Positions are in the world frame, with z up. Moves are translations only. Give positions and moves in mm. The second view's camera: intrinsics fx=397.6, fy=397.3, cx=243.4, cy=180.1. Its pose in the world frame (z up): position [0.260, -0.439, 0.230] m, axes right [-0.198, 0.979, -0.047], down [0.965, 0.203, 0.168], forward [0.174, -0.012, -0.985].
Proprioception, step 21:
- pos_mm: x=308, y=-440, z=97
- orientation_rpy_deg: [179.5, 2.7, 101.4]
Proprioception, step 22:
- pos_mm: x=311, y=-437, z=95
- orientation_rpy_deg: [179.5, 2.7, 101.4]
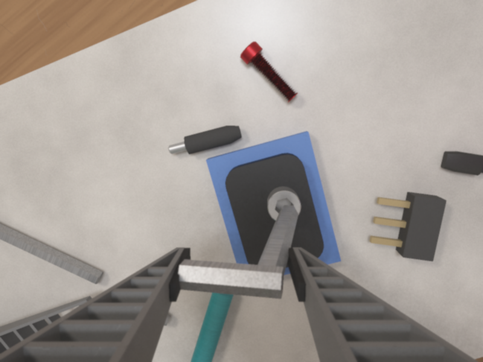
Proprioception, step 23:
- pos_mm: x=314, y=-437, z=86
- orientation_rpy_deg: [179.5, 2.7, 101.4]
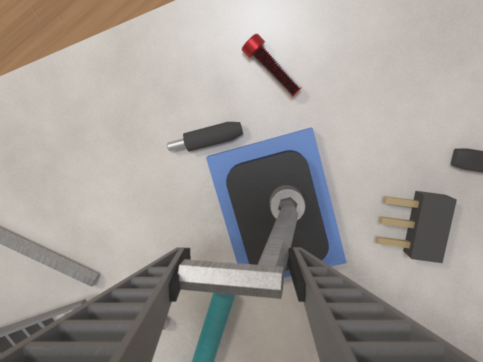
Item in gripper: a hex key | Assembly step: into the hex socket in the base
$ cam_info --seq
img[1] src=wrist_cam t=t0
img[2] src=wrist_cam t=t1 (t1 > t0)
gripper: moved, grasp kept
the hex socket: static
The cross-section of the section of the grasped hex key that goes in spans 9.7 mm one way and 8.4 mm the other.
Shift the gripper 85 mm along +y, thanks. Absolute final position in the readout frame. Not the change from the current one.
x=314, y=-352, z=86

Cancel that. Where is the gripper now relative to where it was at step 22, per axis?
x=3, y=0, z=-9

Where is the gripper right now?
x=314, y=-437, z=86
